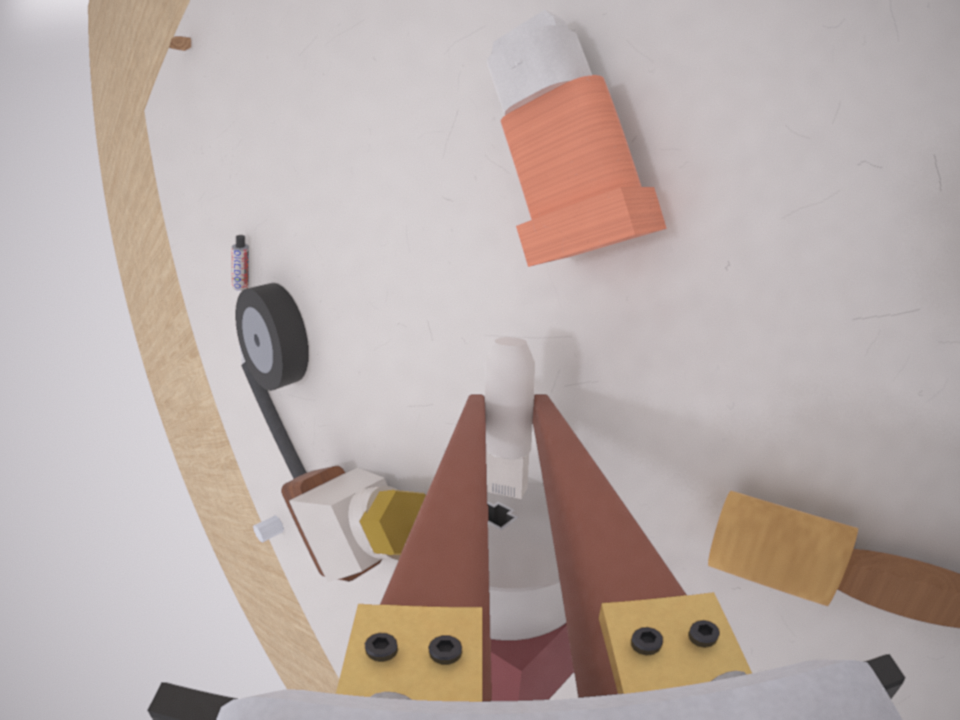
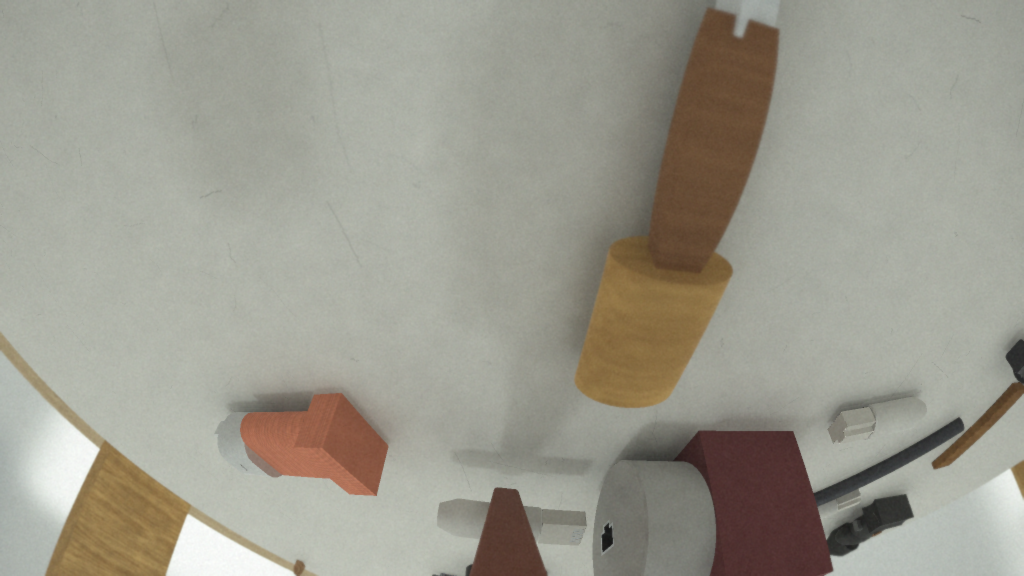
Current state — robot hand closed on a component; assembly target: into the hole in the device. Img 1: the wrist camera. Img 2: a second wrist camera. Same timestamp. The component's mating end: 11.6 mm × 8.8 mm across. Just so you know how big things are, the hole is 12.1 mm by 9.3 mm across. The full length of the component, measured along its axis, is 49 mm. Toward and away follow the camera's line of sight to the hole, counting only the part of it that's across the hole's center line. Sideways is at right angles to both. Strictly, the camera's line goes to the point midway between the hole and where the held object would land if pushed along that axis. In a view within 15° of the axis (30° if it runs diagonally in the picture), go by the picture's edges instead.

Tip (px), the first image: [506, 490]
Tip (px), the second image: [582, 528]
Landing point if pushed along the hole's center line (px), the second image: [609, 529]
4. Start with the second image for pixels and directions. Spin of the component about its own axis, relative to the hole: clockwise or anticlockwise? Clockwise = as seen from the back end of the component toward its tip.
Anticlockwise
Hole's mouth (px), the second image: [607, 539]
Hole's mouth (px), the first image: [493, 515]
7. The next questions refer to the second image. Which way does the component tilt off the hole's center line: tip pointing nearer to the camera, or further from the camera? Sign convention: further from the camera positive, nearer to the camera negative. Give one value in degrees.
-2
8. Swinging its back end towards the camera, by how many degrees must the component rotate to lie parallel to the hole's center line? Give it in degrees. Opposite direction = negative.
2
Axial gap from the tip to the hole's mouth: 10 mm
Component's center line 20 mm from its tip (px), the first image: [508, 434]
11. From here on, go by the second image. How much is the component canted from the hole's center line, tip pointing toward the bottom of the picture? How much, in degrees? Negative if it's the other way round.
1
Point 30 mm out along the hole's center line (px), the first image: [495, 435]
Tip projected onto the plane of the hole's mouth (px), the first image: [505, 514]
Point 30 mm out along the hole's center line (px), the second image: [522, 535]
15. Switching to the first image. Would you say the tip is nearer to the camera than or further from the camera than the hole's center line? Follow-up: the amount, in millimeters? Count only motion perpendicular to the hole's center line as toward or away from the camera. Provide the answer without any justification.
1 mm further
